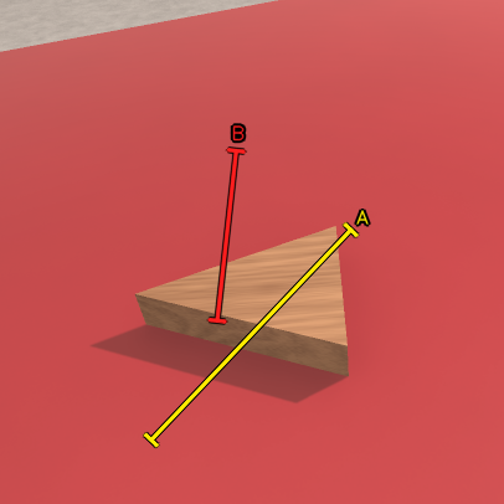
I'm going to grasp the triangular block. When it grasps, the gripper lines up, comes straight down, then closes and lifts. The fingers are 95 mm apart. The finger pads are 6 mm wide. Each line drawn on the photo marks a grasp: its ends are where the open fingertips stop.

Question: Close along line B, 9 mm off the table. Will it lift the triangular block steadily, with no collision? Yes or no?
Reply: No
